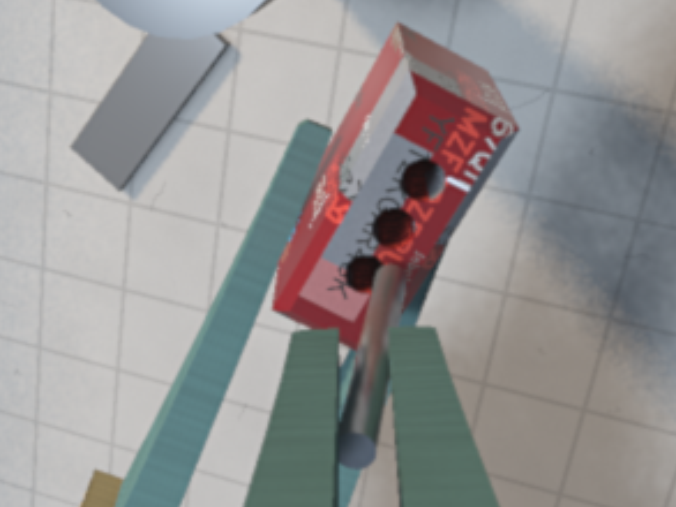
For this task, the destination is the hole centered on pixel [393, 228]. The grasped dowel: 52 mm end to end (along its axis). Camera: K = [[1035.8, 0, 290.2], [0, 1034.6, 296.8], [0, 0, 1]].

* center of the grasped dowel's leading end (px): (391, 278)
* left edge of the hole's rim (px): (371, 230)
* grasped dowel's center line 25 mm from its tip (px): (376, 348)
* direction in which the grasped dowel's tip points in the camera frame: [0.17, -0.40, 0.90]
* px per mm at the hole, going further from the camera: 5.9
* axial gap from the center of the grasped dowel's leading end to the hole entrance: 1.8 mm
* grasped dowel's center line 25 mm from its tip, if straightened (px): (398, 352)
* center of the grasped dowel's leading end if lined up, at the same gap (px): (394, 232)
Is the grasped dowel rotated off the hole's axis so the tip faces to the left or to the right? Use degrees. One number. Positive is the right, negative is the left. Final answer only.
7
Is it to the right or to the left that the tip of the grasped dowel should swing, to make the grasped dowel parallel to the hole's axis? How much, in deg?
7° left
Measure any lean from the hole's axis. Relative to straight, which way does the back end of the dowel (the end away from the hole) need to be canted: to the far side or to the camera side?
Far side
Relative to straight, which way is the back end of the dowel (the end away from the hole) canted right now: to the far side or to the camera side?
Camera side
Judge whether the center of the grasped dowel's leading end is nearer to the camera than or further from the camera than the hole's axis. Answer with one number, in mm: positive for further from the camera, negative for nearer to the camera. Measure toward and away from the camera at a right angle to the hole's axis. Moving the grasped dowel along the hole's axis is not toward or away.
7.9
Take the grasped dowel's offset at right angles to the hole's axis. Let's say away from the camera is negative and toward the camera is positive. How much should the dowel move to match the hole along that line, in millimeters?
+7.9 mm
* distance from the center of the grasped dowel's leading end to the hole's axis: 8.0 mm
